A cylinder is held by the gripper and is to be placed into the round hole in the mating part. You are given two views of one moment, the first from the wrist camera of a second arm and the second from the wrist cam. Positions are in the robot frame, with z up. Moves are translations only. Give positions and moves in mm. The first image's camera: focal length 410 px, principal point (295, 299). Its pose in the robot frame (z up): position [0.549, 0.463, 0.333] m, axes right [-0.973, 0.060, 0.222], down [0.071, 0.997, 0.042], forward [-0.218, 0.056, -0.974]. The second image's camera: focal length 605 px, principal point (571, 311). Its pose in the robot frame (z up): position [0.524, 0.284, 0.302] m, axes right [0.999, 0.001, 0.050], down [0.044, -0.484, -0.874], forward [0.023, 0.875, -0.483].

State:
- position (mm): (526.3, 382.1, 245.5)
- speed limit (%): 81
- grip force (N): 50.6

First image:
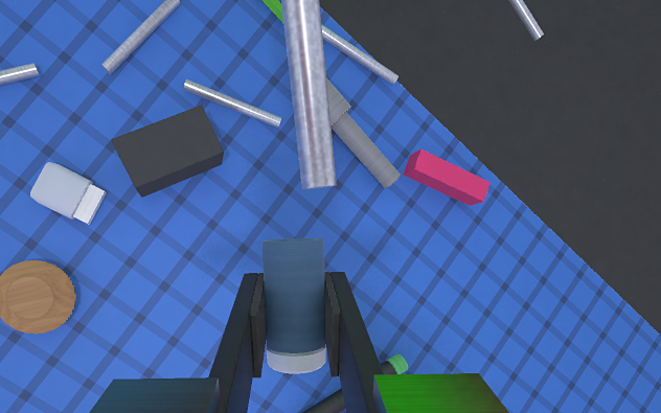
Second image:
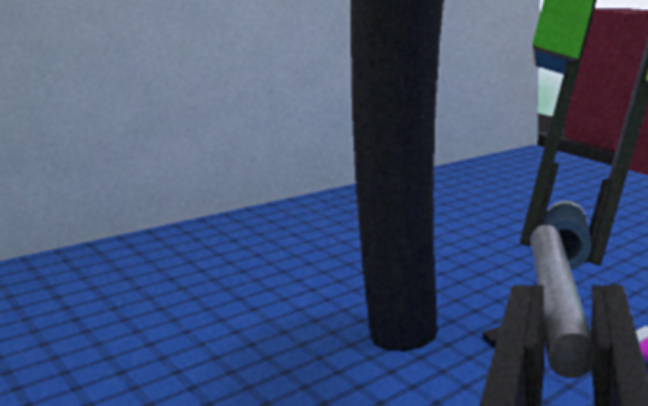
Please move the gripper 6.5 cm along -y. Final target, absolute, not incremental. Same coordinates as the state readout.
(526.3, 317.1, 245.5)
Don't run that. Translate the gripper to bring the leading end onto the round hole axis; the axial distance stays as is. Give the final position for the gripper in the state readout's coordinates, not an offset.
(531.9, 381.4, 240.7)
